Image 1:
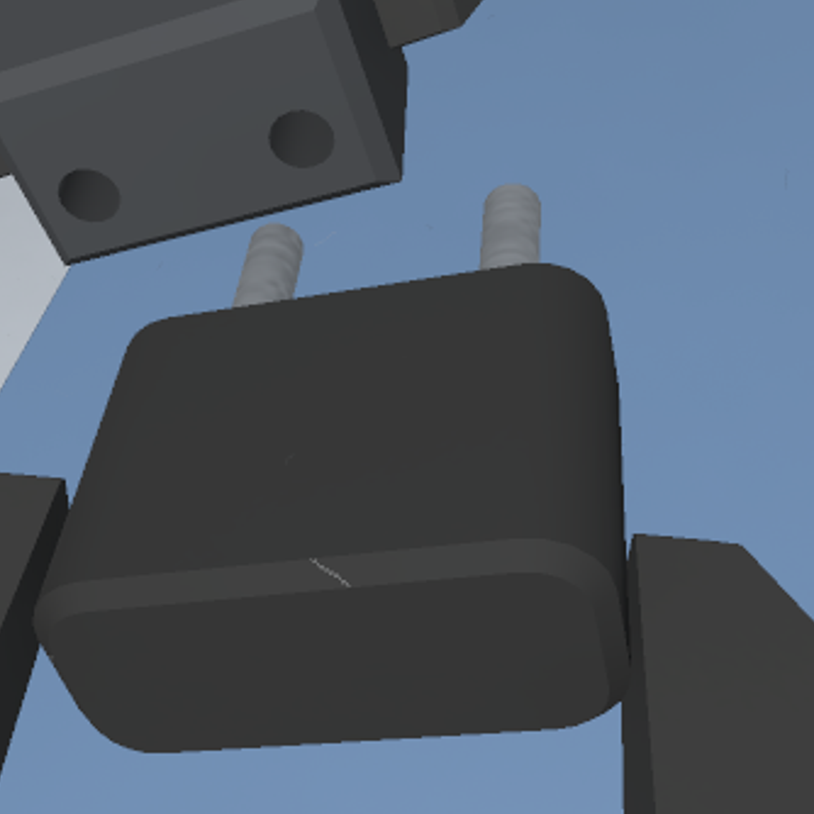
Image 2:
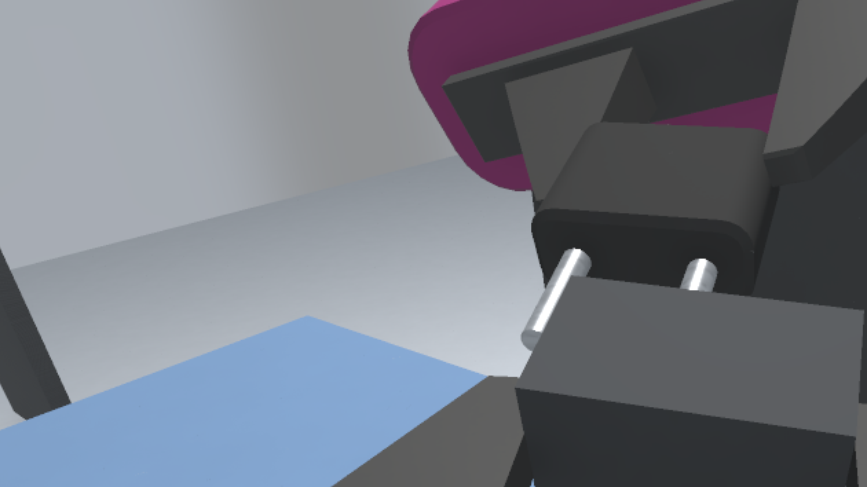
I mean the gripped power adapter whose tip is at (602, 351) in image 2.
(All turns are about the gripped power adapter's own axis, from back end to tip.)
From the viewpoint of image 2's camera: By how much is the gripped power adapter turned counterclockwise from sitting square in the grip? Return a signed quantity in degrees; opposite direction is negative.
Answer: -16
